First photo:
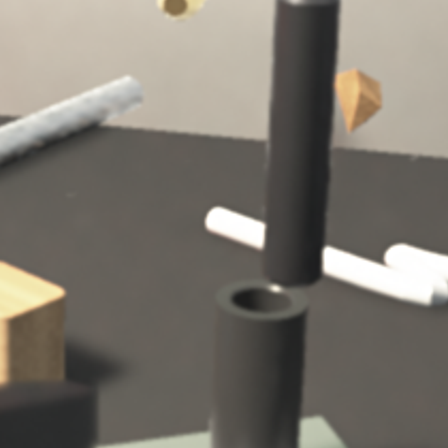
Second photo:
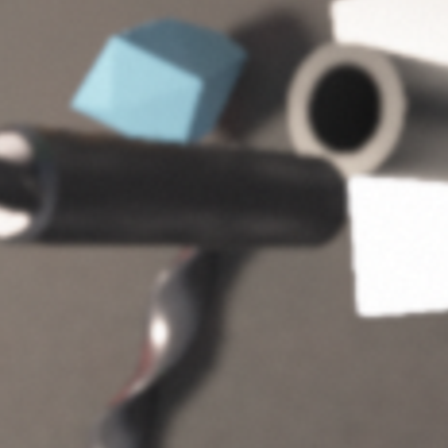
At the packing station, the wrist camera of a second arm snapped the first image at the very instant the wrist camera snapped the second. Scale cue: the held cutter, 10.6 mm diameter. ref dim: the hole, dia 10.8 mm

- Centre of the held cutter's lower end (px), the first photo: (292, 277)
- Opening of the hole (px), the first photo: (262, 299)
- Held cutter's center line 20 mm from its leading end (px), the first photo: (298, 165)
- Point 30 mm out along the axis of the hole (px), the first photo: (270, 138)
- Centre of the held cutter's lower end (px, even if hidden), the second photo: (317, 201)
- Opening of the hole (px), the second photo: (344, 108)
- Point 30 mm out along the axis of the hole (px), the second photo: (192, 85)
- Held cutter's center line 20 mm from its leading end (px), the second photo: (211, 195)
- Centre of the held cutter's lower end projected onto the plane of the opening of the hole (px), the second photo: (357, 203)
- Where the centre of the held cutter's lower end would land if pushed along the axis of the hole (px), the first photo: (289, 326)

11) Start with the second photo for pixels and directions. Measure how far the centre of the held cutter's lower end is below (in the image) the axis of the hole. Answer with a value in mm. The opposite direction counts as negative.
11.0

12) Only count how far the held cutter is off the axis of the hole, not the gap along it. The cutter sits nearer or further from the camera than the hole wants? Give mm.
Nearer, 3.2 mm.

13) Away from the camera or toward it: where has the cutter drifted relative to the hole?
Toward it

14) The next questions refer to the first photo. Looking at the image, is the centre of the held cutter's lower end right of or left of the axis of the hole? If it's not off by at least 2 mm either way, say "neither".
Right

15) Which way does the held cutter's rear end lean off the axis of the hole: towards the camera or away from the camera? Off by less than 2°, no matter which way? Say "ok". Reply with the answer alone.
ok
